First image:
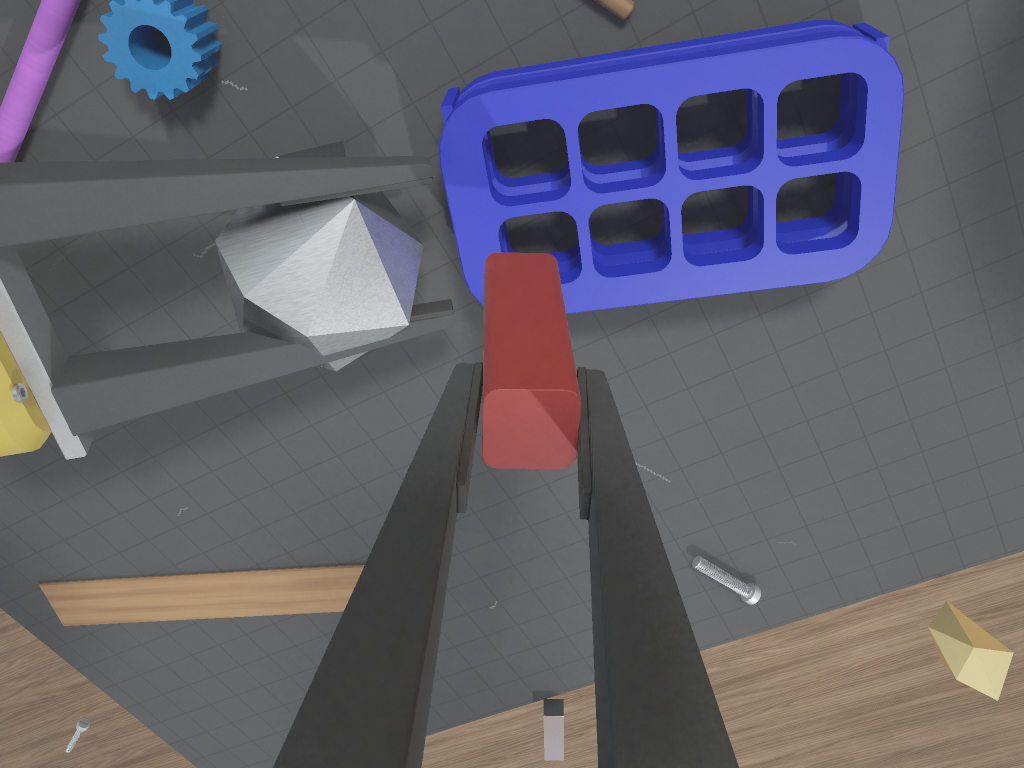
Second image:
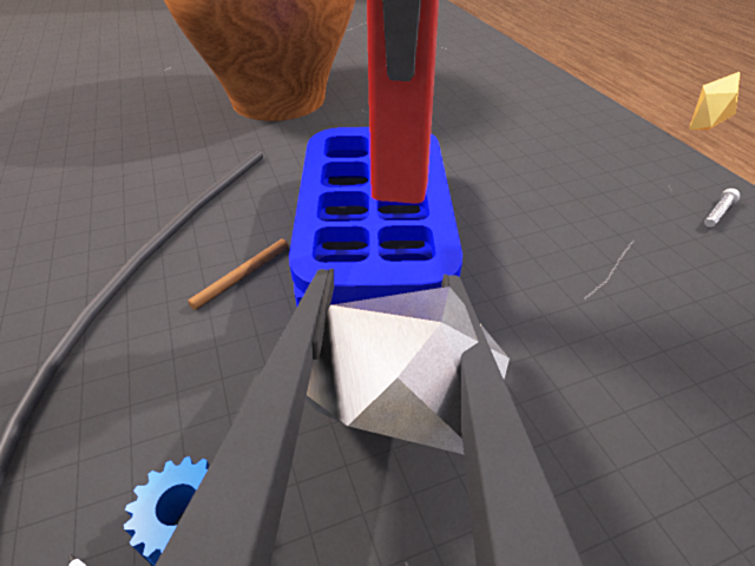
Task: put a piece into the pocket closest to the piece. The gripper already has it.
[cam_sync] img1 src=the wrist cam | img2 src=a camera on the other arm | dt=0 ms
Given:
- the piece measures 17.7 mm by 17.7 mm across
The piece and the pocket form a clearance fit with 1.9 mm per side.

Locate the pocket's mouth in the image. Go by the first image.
[540, 251]
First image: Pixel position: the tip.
[520, 286]
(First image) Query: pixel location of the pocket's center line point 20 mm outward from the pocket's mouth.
[539, 283]
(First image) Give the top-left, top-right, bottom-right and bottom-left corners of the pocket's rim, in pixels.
[495, 219], [574, 208], [584, 281], [508, 290]
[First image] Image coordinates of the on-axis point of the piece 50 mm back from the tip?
[528, 396]
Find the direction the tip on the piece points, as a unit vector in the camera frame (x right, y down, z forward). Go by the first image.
[-0.02, -0.53, 0.85]
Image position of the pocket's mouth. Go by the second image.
[406, 242]
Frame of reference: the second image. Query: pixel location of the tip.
[400, 188]
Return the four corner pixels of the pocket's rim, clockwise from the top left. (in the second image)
[377, 225], [431, 224], [437, 260], [378, 261]
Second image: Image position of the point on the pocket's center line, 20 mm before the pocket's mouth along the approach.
[408, 198]
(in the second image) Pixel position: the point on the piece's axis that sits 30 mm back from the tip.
[401, 99]
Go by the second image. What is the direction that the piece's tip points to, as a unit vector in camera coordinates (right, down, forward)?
[0.01, 0.76, 0.64]
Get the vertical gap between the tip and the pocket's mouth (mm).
27 mm
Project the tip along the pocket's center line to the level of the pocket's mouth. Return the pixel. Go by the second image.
[398, 249]
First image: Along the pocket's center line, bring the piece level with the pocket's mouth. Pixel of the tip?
[523, 242]
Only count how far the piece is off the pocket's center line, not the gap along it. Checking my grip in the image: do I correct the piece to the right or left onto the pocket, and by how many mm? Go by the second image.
Right, 3 mm
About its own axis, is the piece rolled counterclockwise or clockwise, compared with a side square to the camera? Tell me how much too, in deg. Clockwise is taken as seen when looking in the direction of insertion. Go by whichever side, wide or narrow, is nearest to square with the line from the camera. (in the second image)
clockwise, 7 deg
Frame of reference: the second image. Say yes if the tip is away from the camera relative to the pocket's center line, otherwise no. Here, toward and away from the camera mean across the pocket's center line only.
no
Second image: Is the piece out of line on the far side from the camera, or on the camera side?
On the camera side, 4 mm.
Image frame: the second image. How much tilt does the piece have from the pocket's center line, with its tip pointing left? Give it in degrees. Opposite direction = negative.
-1
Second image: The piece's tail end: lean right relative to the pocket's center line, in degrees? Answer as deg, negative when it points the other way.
-1
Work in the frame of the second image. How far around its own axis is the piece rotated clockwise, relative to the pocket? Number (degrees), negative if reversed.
11
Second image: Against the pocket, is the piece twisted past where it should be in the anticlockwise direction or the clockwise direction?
clockwise
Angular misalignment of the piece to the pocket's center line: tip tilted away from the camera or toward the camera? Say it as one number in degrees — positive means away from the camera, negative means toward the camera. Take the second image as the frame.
-4
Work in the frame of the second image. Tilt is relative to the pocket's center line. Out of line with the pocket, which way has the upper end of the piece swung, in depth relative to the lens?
Away from the lens
